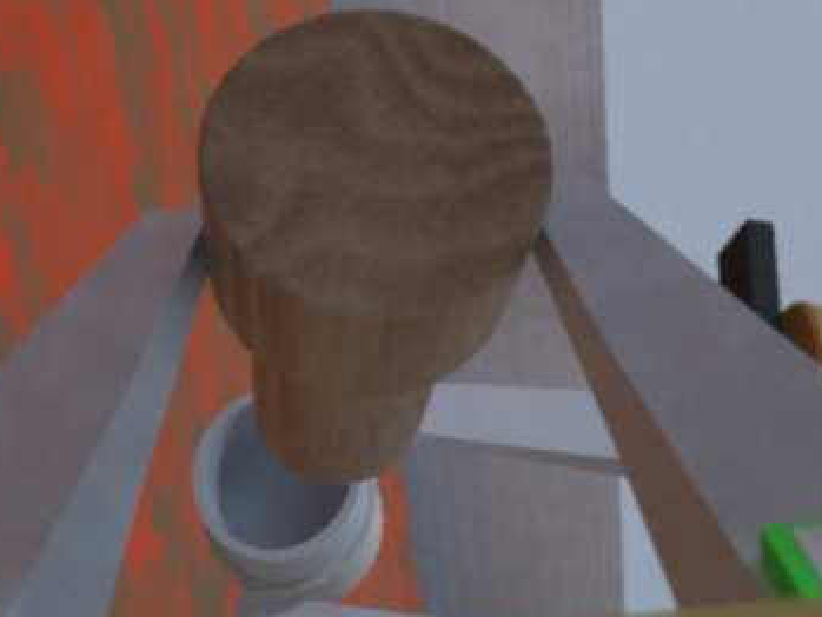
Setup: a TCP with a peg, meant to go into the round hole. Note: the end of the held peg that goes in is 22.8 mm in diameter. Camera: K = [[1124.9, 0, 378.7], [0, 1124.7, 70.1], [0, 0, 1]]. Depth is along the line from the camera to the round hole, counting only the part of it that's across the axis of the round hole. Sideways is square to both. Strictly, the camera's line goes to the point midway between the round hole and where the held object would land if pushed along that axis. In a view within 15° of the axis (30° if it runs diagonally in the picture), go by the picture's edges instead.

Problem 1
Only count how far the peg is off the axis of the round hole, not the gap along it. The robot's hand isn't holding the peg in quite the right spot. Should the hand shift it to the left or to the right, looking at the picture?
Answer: It should shift it to the left.
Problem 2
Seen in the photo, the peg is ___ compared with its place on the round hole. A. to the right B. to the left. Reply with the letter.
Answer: A
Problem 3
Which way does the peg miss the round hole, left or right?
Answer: right
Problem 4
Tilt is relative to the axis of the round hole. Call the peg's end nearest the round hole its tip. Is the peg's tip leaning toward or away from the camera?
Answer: It's leaning away from the camera.
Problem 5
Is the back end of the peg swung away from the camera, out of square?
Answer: No
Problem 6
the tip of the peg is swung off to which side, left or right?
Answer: left
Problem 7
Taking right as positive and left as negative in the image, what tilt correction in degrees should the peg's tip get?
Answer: 7°
